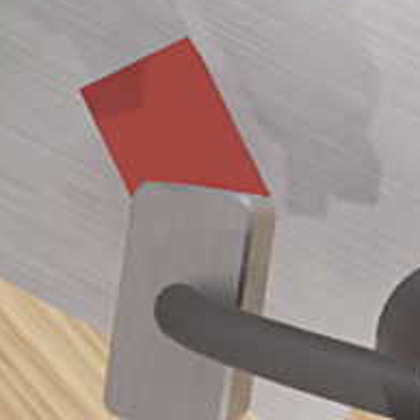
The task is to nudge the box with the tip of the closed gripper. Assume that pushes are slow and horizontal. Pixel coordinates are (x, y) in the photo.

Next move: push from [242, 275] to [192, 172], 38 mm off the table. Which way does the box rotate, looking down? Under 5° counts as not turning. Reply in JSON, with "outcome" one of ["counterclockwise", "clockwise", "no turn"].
{"outcome": "no turn"}
